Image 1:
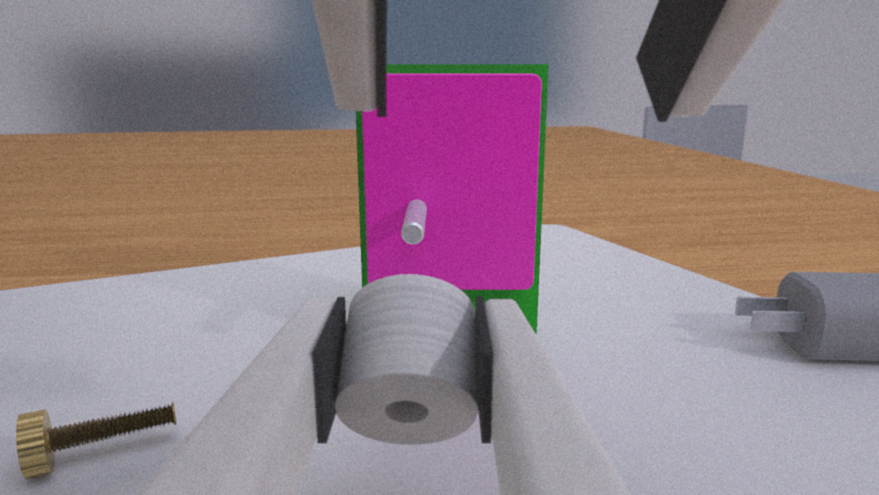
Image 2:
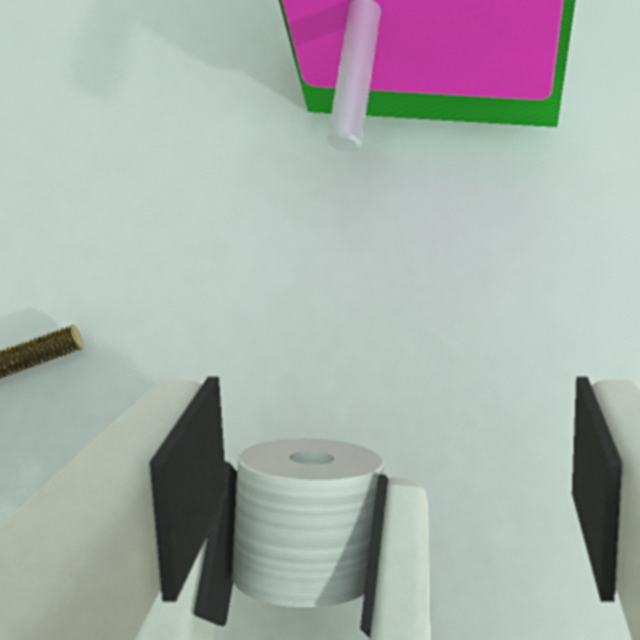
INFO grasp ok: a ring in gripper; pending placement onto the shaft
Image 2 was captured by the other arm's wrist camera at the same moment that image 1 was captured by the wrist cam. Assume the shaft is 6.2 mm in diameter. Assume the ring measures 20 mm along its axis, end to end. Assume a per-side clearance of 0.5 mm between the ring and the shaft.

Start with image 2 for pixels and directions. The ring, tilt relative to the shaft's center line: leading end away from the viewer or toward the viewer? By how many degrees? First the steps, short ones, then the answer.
If it were straight, the ring would be seen about 76° from end-on
It's seen about 107° from end-on
Its back end leans 107 - 76 = 31° away from the viewer, so its leading end points toward the viewer
Answer: Toward, 31 degrees
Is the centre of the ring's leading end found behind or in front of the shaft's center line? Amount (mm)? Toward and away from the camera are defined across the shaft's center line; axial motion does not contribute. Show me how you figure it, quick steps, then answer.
Image 2: leading end at [312, 457], shaft at [343, 144]
Image 1: leading end at [412, 314], shaft at [412, 233]
Let g be the gap along the axis, d the offset away from image 2's camera, and s the offset to the right in image 2
s ≈ 2.5 mm
In image 2 it looks 49.2 mm out along the axis: 0.85 g + 0.53 d = 49.2
In image 1 it looks 14.4 mm out along the axis: 0.26 g + 0.97 d + 0.01 s = 14.4
Solving: g = 58.4 mm, d = -0.8 mm
Answer: In front, 0.8 mm
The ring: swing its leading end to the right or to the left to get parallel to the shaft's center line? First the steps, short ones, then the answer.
Leading end at [312, 457]
10 mm back along its center line: [308, 518]
If it were straight, that would be at [302, 521]
The difference has a component of 5.4 px to the right
At about 6.41 px/mm, that's 5.4 / 6.41 = 0.8 mm
Its back end leans asin(0.8 / 10) = 5° that way, so its leading end points to the left
Answer: Right
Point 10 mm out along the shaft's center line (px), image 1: [410, 243]
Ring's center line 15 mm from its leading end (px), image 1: [408, 386]
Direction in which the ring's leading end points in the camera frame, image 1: [0.01, -0.72, 0.69]
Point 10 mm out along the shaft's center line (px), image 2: [336, 192]
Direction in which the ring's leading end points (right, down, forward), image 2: [0.08, -0.99, -0.12]
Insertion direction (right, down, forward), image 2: [0.09, -0.91, 0.40]
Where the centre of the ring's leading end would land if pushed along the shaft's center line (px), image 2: [357, 145]
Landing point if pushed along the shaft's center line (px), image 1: [422, 233]
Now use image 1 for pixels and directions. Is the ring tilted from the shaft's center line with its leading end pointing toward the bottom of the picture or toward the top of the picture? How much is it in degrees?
Up, 31 degrees
